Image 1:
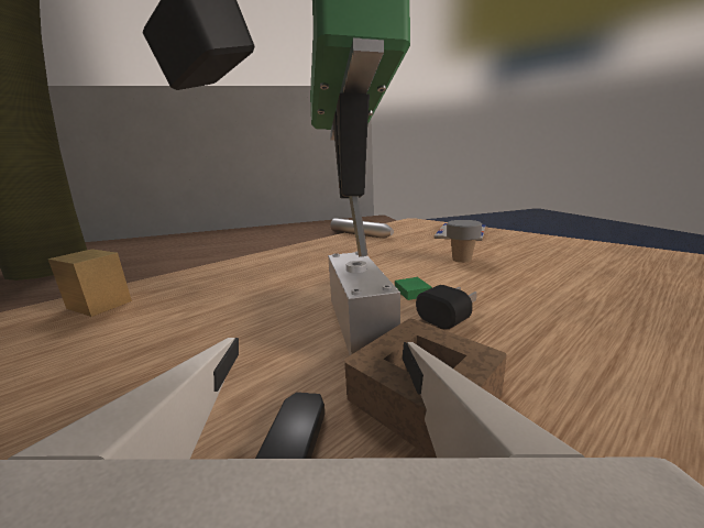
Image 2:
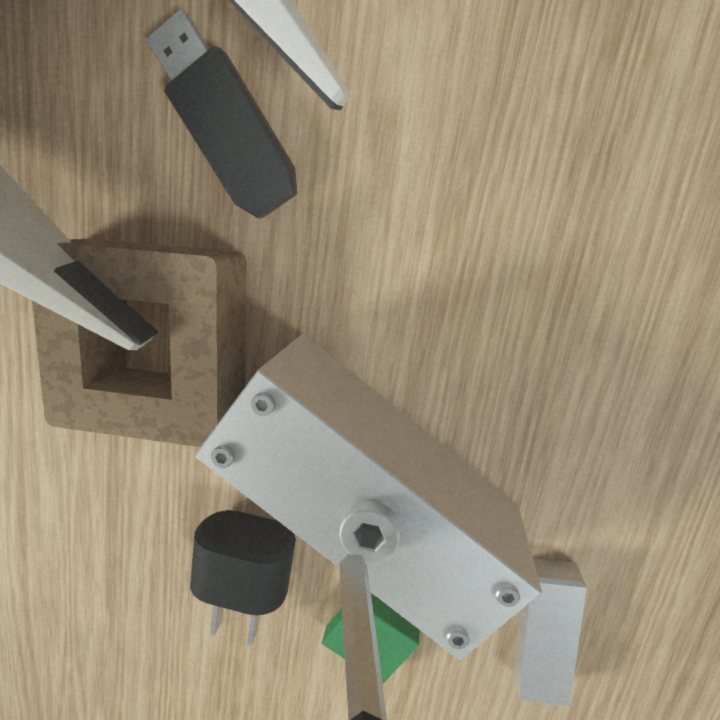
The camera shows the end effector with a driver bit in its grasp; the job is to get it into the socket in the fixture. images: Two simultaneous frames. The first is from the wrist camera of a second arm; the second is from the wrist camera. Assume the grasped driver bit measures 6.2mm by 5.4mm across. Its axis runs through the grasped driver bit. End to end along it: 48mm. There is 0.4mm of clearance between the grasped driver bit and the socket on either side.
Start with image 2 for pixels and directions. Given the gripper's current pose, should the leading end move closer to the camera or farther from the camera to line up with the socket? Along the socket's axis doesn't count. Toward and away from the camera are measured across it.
closer
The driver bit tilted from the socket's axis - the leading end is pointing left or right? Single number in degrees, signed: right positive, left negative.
-14
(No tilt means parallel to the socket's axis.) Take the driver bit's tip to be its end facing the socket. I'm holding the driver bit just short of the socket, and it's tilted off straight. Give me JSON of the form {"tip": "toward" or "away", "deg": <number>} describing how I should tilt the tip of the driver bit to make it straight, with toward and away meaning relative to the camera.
{"tip": "away", "deg": 3}
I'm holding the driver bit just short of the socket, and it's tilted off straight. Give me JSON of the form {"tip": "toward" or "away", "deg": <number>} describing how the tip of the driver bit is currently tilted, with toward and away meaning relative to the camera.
{"tip": "toward", "deg": 3}
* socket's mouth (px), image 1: (356, 263)
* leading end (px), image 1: (363, 256)
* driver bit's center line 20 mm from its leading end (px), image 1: (358, 225)
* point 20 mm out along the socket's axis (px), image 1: (354, 232)
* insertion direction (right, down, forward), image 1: [0.05, 0.95, 0.31]
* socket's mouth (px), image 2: (368, 537)
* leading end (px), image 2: (353, 563)
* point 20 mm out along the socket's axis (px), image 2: (354, 601)
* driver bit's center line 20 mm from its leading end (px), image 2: (360, 643)
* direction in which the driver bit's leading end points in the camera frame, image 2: [-0.08, -0.35, 0.93]
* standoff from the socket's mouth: 4.2 mm
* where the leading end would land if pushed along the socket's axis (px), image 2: (356, 551)
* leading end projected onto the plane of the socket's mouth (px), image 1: (363, 262)
